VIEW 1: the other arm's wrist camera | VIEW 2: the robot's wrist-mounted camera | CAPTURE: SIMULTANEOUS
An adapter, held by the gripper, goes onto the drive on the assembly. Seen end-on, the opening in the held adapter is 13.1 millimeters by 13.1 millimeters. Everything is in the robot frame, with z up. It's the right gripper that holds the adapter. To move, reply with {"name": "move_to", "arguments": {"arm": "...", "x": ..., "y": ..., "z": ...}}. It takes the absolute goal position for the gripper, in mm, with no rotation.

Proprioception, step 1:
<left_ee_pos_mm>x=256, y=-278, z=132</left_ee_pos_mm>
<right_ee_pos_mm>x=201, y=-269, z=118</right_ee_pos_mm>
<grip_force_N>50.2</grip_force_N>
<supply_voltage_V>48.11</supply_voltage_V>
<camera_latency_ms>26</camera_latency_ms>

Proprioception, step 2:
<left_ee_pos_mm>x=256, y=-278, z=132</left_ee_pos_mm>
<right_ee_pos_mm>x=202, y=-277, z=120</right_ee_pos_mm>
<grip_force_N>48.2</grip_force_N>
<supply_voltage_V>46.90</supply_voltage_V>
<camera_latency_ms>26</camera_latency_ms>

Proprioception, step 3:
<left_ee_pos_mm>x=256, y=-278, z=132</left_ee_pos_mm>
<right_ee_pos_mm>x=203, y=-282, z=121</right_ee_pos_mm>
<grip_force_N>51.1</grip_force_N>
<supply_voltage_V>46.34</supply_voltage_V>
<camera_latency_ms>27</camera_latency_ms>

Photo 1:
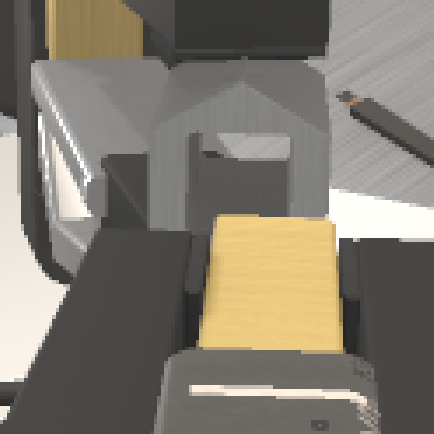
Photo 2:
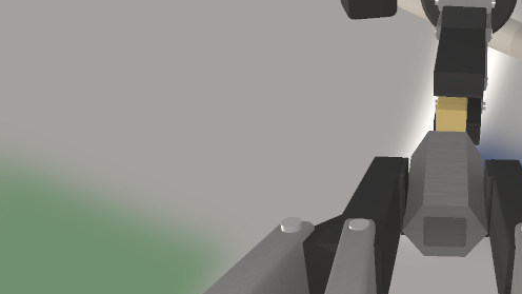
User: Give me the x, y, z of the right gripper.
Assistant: x=203, y=-282, z=121

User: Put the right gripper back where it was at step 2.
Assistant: {"name": "move_to", "arguments": {"arm": "right", "x": 202, "y": -277, "z": 120}}

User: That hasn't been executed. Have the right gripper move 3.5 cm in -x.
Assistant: {"name": "move_to", "arguments": {"arm": "right", "x": 168, "y": -282, "z": 121}}
